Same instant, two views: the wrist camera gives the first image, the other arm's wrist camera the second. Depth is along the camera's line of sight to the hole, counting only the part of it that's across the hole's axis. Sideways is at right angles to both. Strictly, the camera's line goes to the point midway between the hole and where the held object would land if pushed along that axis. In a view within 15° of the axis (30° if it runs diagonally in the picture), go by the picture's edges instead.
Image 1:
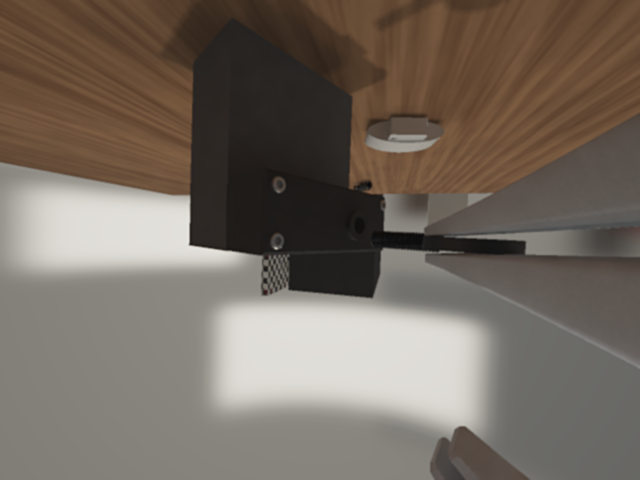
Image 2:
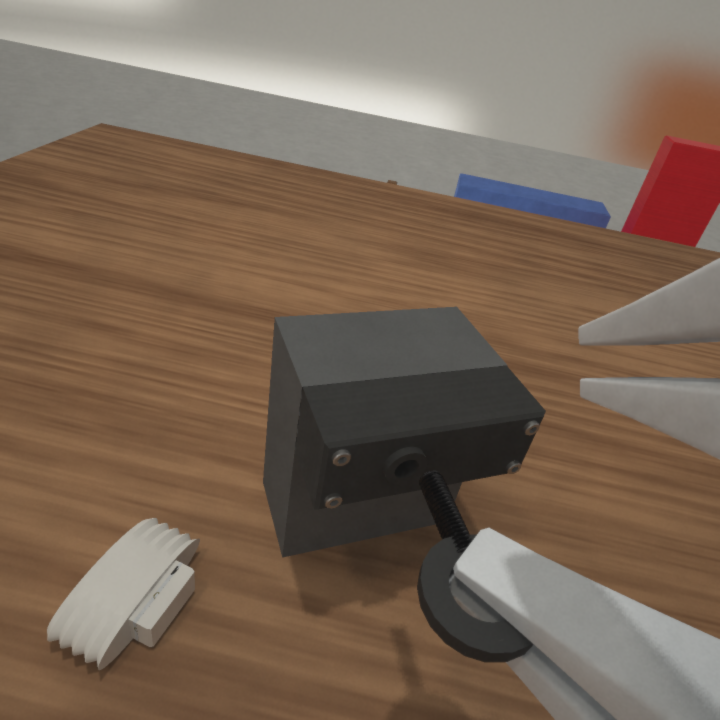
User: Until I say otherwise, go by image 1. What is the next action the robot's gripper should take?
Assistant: Swing the gripped part's tail end 6 degrees toward the camera, pivoting on its tip. Move the gripped part 6.4 mm up in the image and 2.3 mm away from the camera. Then push it straight in.
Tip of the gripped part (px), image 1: [374, 239]
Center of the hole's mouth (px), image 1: [359, 225]
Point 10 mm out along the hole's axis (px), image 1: [377, 225]
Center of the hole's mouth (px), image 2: [406, 469]
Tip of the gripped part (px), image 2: [430, 478]
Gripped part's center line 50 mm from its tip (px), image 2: [500, 637]
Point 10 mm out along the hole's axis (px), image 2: [419, 492]
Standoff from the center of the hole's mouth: 10.3 mm
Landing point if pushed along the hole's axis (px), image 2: [416, 454]
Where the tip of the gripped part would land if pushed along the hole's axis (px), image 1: [356, 238]

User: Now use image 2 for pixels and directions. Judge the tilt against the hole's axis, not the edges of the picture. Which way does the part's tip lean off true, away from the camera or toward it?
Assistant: Away

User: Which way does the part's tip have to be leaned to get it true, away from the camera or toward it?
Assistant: Toward

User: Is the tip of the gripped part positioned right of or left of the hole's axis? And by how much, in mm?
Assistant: Right, 5.1 mm

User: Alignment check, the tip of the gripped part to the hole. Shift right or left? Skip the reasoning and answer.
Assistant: Left
